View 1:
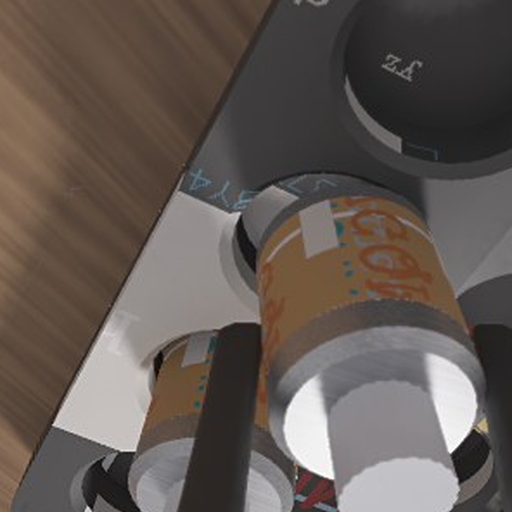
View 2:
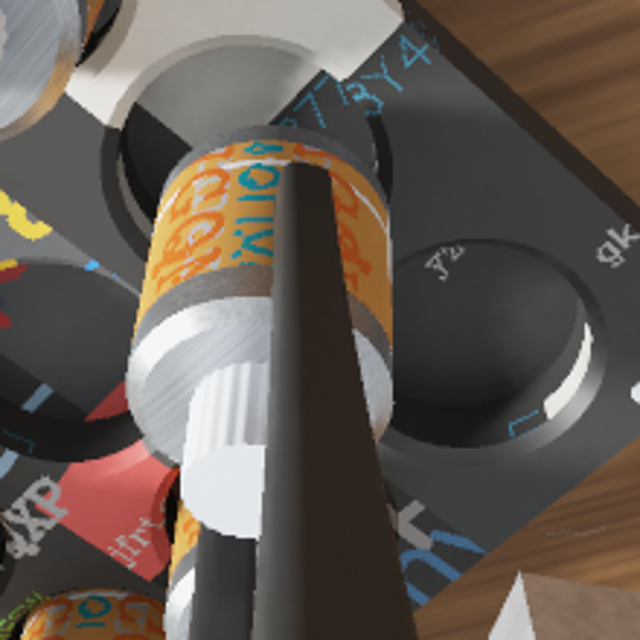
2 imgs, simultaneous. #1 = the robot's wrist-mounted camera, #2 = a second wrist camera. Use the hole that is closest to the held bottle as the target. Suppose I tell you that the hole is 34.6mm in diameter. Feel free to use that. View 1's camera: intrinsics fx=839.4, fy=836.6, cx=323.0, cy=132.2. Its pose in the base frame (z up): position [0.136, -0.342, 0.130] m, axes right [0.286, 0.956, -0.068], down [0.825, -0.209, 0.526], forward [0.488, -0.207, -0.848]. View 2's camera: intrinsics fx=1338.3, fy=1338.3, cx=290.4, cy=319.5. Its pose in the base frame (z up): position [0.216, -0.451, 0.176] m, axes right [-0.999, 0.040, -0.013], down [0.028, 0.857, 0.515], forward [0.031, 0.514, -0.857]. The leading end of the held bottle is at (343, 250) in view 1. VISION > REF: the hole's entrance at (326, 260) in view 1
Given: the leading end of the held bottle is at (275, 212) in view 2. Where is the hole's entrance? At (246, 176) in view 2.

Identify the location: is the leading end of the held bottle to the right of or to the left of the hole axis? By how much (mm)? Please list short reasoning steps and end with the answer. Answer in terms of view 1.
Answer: Leading end at (343, 250), hole at (326, 260)
Gap along the axis ≈ 2.6 mm
Pushed straight in, it lands at (344, 240)
Its miss has a component of 15.4 px to the right
Scale that way ≈ 5.71 px/mm
Offset = 15.4 / 5.71 = 2.7 mm
=> Right, 2.7 mm
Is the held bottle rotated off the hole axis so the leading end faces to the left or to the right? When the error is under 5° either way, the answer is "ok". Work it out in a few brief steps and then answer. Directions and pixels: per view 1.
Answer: Leading end at (343, 250)
30 mm back along its center line: (373, 383)
If it were straight, that would be at (333, 386)
The difference has a component of 39.6 px to the right
At about 7.12 px/mm, that's 39.6 / 7.12 = 5.6 mm
Its rear end leans asin(5.6 / 30) = 11° that way, so its leading end points to the left
=> Left
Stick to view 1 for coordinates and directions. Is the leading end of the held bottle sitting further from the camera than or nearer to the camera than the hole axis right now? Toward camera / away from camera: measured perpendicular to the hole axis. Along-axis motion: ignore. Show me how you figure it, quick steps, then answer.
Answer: View 1: leading end at (343, 250), hole at (326, 260)
View 2: leading end at (275, 212), hole at (246, 176)
Let g be the gap along the axis, d the offset away from view 1's camera, and s the offset to the right in view 1
s ≈ 2.7 mm
In view 1 it looks -2.0 mm out along the axis: 0.65 g + 0.76 d - 0.01 s = -2.0
In view 2 it looks 4.2 mm across the axis (right is positive): -0.98 d - 0.2 s = 4.2
Solving: g = 2.6 mm, d = -4.8 mm
=> Nearer
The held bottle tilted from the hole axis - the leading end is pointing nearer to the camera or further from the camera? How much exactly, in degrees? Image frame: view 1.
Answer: Further, 2°
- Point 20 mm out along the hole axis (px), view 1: (318, 343)
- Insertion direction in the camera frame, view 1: [0.07, -0.53, 0.85]
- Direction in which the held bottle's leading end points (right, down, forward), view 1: [-0.12, -0.51, 0.85]
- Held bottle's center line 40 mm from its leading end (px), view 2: (256, 434)
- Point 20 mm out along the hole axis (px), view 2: (239, 247)
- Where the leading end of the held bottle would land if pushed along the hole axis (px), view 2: (275, 204)
